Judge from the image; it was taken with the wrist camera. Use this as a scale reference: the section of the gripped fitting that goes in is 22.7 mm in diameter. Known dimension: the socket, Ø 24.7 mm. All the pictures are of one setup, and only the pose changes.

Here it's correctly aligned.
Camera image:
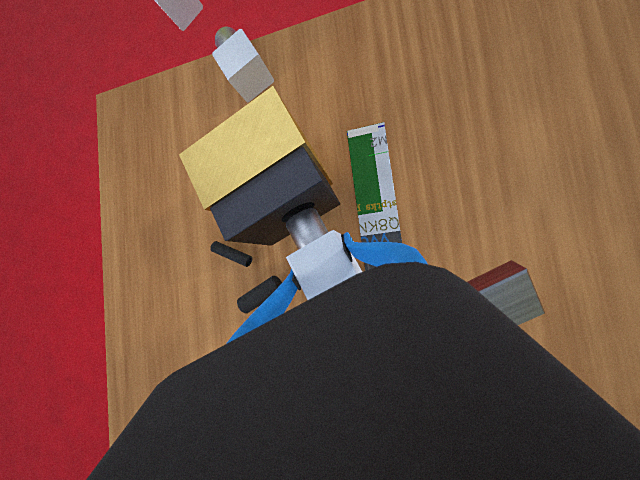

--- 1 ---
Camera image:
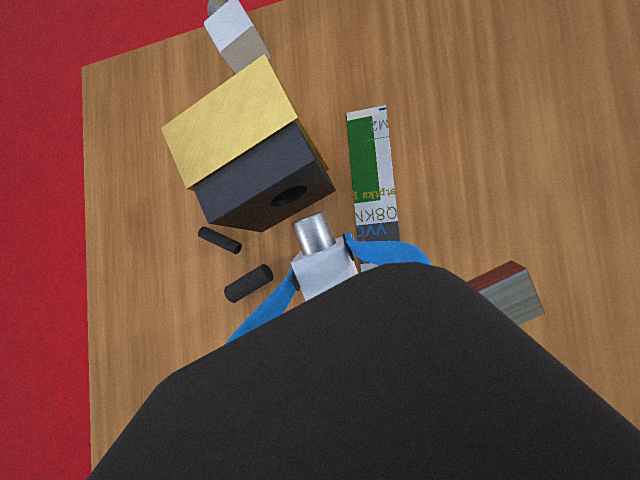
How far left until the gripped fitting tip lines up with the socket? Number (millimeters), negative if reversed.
4.7
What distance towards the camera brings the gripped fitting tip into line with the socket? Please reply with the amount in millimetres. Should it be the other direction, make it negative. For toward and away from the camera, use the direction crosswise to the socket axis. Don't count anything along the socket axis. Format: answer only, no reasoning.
5.1
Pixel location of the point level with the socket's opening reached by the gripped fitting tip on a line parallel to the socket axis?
(297, 195)
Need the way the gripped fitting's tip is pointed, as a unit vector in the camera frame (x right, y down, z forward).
[-0.34, -0.93, -0.14]

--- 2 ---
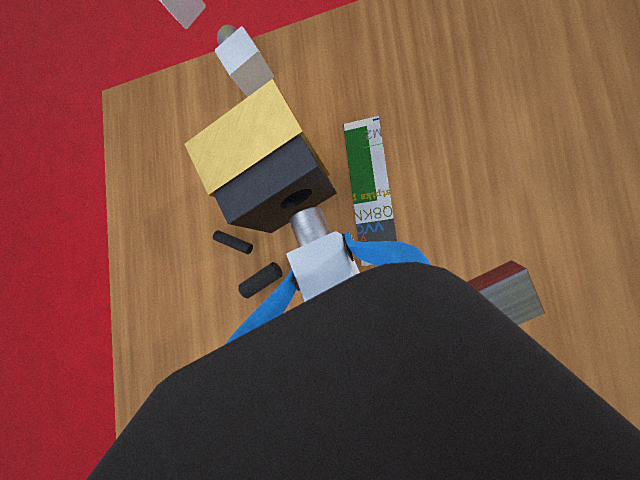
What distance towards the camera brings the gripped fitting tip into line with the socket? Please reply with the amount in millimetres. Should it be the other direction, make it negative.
-8.8
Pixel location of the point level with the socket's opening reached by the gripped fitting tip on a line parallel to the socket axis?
(294, 194)
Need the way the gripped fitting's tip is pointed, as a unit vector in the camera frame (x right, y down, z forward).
[-0.38, -0.91, 0.16]

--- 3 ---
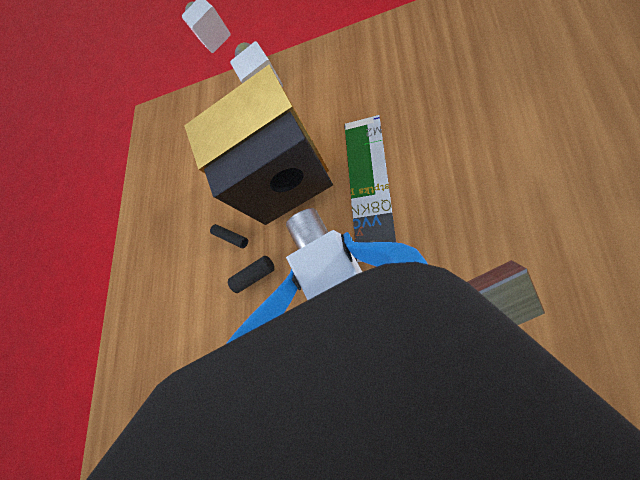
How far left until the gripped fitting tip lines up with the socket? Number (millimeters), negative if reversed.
-1.9
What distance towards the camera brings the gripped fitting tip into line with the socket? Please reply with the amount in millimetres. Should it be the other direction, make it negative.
1.8
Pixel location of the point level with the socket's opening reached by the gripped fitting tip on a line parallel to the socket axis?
(285, 183)
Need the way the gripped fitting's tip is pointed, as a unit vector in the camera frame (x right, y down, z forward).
[-0.47, -0.87, 0.17]

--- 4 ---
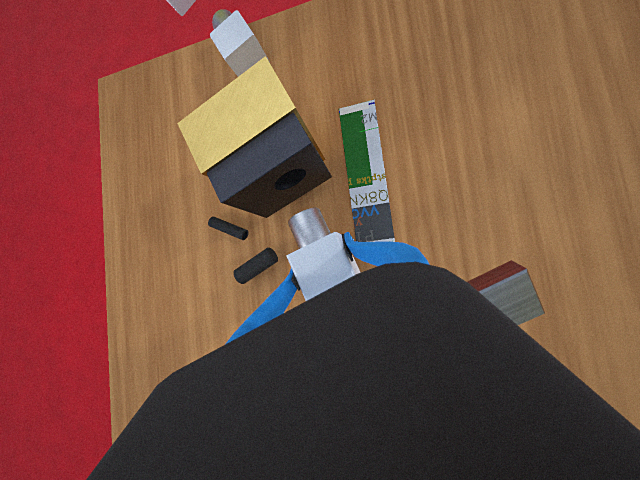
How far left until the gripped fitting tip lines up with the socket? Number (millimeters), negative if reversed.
-3.8
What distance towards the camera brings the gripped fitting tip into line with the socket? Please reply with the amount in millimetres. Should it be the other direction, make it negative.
-5.8
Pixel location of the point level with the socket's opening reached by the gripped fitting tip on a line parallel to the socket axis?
(283, 179)
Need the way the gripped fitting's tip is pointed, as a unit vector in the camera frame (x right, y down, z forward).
[-0.41, -0.90, 0.15]
